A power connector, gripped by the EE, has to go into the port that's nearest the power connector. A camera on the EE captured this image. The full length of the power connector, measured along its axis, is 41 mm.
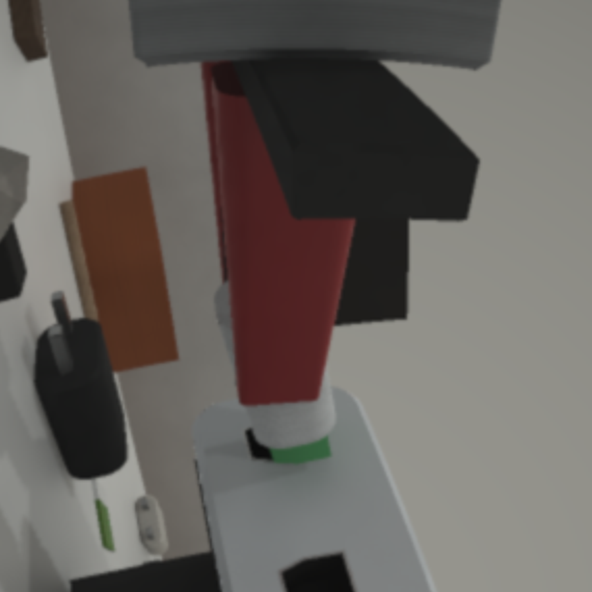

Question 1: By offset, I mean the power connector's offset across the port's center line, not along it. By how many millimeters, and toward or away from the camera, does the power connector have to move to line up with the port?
2.3 mm away from the camera.

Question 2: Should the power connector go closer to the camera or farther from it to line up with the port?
Farther

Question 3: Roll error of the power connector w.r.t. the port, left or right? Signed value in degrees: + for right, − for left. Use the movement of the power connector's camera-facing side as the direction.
-4

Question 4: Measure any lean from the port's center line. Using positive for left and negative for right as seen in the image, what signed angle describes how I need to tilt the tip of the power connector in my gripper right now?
9°

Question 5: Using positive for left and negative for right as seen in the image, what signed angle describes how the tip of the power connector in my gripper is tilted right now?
-9°

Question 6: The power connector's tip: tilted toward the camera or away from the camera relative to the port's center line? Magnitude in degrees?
away, 1 degree

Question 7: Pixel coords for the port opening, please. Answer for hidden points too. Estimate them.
(276, 439)

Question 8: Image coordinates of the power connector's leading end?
(299, 443)

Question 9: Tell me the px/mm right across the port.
4.4

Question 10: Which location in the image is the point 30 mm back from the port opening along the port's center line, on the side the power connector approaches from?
(272, 335)

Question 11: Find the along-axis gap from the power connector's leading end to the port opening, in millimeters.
1.1 mm

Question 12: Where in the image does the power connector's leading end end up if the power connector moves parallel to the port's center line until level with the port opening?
(299, 446)

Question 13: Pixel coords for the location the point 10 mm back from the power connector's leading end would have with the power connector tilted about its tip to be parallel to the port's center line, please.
(299, 411)
